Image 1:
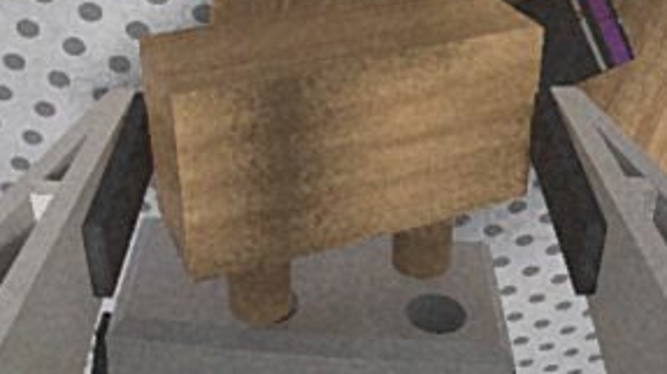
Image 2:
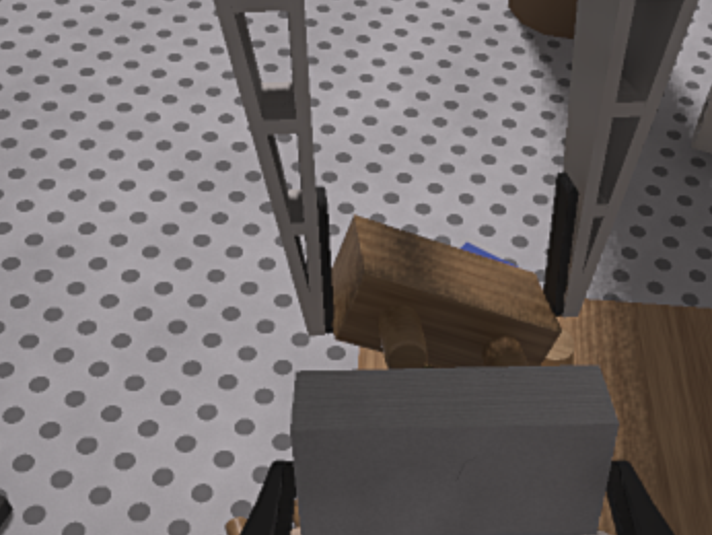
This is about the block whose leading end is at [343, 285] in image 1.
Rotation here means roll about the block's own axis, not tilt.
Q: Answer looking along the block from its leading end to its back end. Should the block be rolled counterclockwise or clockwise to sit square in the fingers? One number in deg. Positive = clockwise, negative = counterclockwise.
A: -23
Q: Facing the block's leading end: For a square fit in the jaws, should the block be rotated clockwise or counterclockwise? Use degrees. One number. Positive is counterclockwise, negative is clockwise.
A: 23
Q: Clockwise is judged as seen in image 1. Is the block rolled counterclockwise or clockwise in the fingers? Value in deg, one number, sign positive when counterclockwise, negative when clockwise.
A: 23
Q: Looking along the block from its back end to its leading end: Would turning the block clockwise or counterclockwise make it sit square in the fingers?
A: Clockwise
